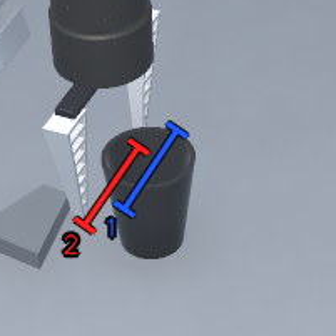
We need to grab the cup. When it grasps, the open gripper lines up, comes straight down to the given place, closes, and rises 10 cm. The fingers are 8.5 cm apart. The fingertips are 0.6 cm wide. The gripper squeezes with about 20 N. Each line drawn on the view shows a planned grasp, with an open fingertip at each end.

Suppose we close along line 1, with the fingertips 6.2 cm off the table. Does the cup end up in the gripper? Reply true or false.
true
